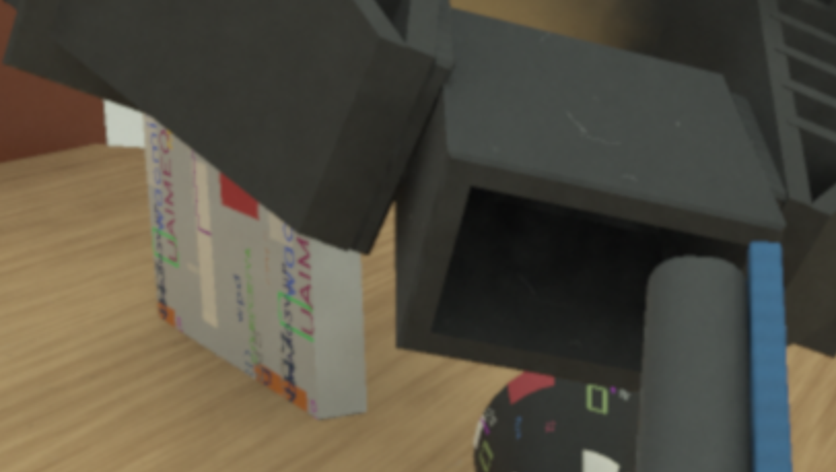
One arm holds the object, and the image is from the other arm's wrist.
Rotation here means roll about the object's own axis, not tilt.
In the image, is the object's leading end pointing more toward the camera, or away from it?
Toward
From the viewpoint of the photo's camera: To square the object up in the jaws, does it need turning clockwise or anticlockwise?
Clockwise
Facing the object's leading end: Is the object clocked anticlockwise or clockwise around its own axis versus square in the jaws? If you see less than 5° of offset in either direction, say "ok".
Anticlockwise
